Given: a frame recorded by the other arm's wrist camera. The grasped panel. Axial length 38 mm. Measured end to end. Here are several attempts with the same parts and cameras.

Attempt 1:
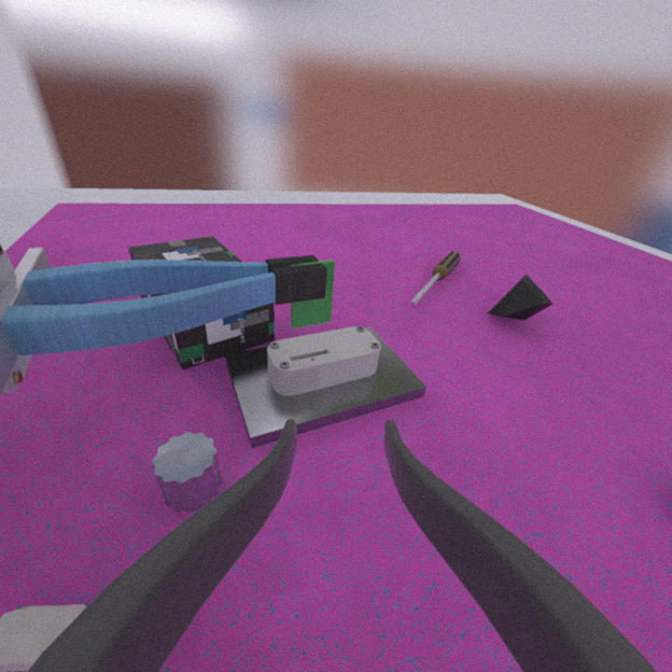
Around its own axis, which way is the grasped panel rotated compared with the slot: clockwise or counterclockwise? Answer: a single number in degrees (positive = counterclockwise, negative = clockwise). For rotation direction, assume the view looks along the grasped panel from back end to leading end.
0

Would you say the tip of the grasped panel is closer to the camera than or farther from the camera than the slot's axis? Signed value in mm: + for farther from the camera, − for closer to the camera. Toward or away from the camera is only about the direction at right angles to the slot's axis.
0

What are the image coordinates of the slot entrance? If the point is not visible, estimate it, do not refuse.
(309, 354)

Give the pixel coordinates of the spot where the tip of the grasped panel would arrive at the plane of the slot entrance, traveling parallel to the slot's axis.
(309, 354)

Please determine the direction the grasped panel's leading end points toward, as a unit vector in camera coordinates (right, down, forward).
[-0.06, 0.80, 0.59]

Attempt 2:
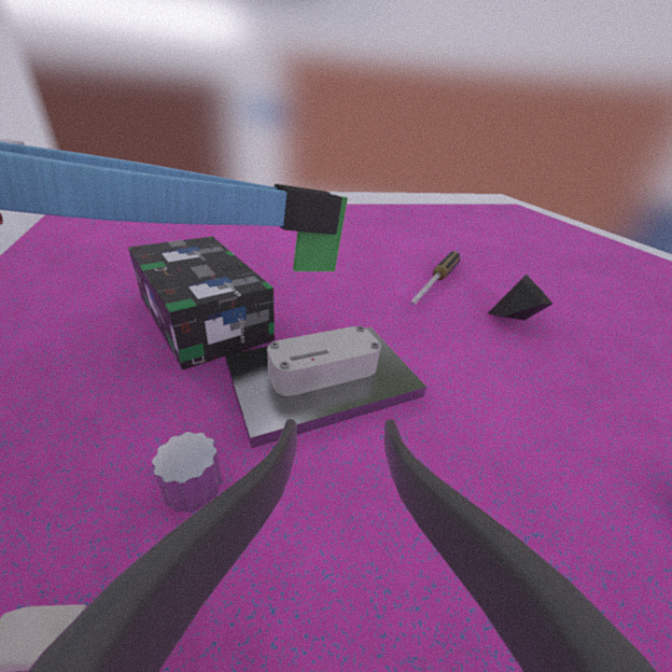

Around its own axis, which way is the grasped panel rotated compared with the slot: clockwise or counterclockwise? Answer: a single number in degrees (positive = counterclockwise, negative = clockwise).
+6

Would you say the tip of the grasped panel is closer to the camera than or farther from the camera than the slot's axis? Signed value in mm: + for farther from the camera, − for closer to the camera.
0

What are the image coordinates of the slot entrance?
(309, 354)

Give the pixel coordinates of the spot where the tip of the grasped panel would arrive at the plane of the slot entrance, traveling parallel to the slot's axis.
(309, 354)

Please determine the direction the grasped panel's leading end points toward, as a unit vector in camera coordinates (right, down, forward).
[-0.17, 0.88, 0.44]

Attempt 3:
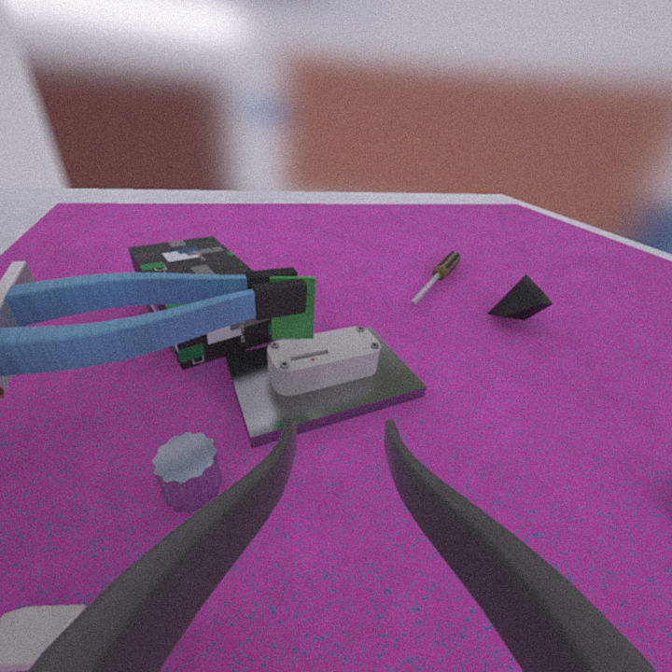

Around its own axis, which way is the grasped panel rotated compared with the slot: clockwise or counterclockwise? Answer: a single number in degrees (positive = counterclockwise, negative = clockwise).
-16

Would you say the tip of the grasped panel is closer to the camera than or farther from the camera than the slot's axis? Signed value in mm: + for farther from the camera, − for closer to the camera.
-3

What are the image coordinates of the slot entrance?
(309, 354)

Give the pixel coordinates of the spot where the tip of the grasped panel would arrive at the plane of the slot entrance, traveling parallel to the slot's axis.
(292, 357)

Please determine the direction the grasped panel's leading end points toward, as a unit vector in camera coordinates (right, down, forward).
[-0.07, 0.85, 0.53]

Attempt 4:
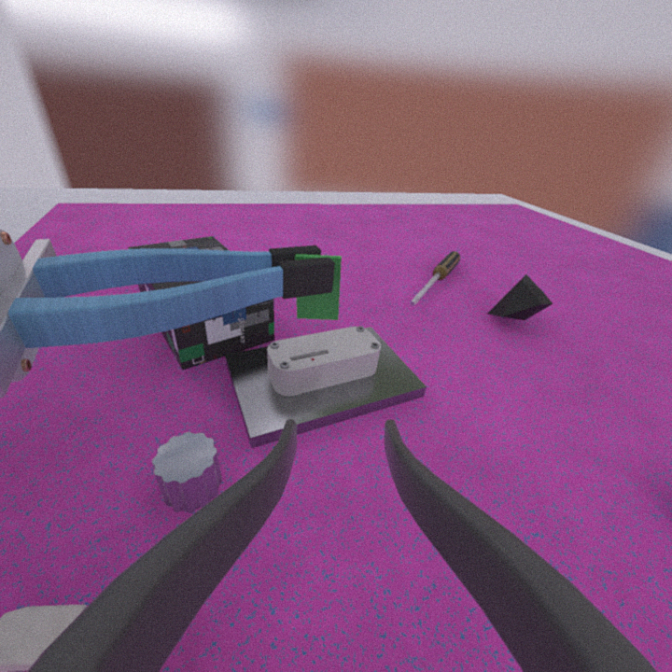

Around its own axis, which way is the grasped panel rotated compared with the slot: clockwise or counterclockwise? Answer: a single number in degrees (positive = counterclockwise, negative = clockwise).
-25

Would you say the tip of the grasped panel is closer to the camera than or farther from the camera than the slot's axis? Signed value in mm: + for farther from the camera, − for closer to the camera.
+1

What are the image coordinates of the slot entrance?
(309, 354)

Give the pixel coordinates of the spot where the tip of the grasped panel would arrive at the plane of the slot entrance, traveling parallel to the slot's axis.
(315, 353)

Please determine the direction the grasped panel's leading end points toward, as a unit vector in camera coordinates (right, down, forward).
[-0.04, 0.81, 0.58]

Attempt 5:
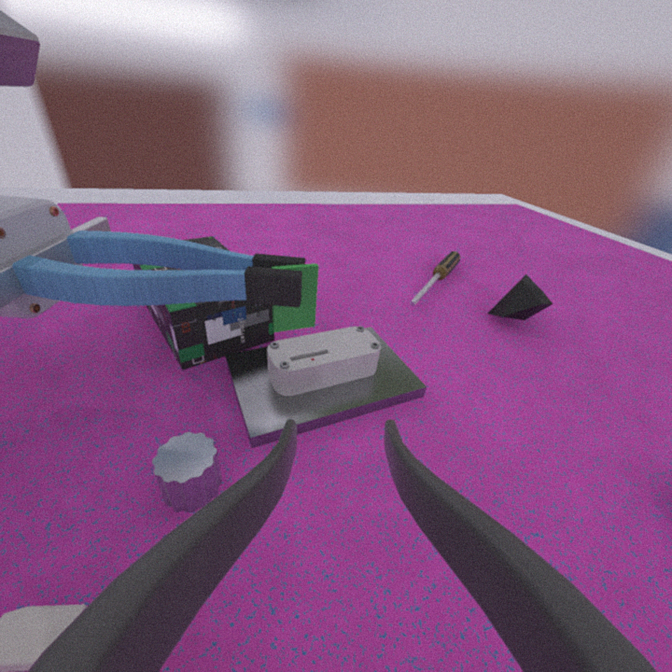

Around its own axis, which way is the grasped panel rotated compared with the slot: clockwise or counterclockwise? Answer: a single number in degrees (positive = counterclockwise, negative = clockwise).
-3

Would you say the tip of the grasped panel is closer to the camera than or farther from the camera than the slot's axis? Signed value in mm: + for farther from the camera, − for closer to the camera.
-4

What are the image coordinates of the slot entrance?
(309, 354)

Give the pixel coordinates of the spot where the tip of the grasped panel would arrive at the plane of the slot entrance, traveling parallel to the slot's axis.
(293, 358)

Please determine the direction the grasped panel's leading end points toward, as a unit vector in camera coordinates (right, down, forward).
[-0.09, 0.82, 0.57]

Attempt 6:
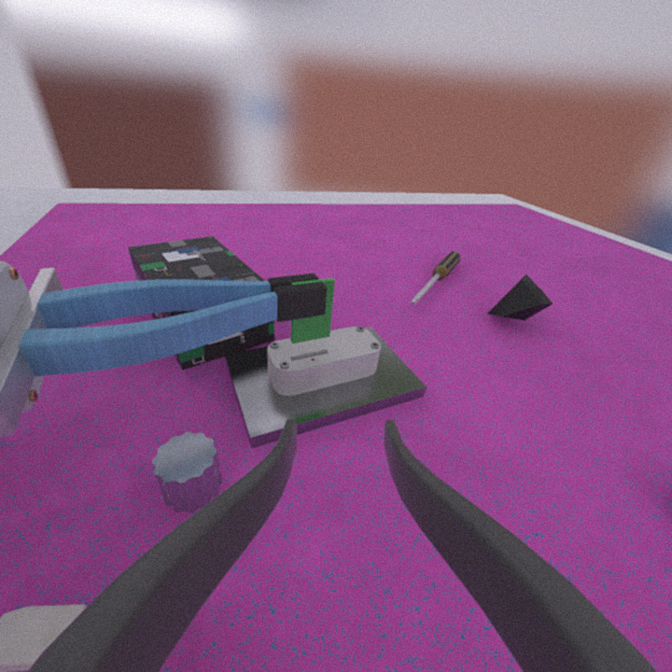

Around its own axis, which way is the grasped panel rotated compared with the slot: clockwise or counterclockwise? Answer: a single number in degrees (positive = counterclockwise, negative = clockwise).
0

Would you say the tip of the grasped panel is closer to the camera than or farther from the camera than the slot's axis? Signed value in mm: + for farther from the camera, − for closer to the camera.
0

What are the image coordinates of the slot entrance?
(309, 354)

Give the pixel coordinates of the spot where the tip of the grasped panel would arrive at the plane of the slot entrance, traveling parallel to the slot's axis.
(309, 354)

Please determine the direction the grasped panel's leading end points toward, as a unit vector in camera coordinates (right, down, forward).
[-0.09, 0.82, 0.57]

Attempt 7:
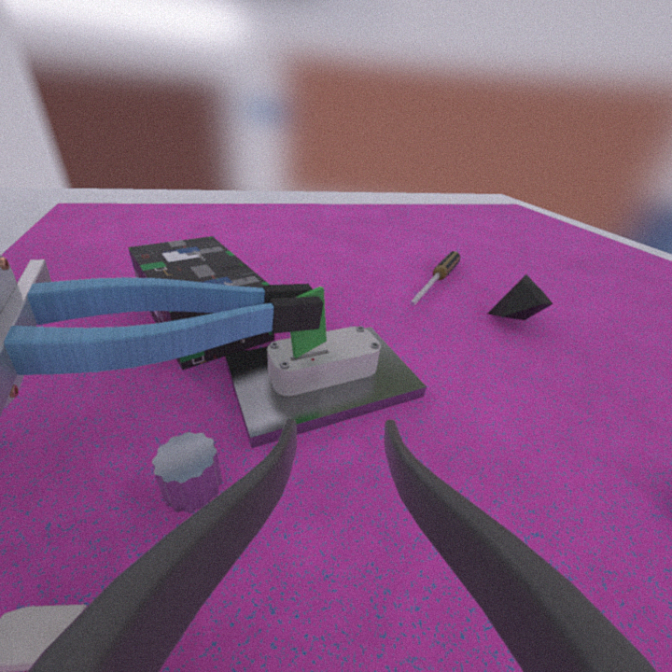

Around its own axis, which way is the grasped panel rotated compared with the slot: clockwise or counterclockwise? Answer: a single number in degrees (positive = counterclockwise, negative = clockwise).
+18

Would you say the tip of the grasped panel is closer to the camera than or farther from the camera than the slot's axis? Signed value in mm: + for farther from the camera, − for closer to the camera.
0

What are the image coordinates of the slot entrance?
(309, 354)

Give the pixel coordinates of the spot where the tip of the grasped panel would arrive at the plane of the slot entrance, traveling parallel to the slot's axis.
(310, 354)

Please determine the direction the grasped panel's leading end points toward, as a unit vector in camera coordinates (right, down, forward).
[0.02, 0.80, 0.59]

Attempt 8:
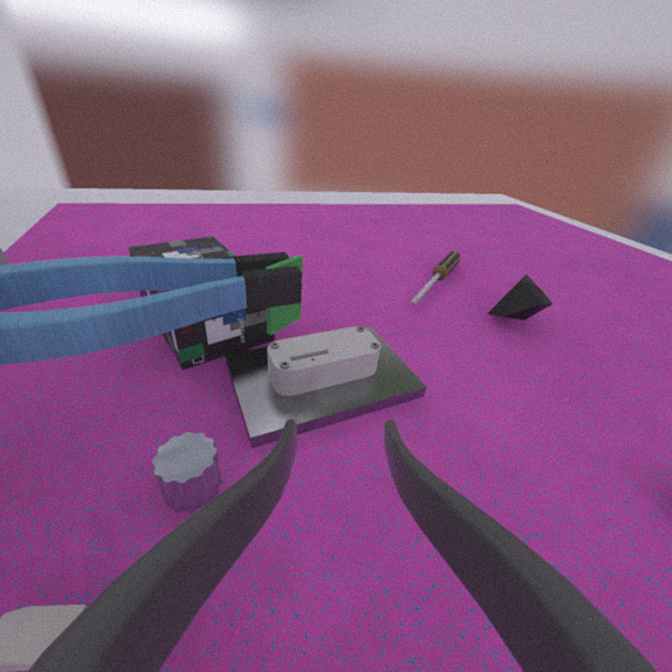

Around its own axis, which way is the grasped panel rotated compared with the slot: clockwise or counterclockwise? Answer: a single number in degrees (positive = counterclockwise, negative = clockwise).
+28

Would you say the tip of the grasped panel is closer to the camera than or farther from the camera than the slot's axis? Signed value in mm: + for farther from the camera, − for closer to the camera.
-6

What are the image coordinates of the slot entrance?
(309, 354)

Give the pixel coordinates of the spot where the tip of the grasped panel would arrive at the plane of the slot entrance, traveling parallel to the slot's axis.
(284, 360)

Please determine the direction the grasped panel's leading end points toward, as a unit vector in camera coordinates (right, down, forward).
[-0.09, 0.82, 0.57]
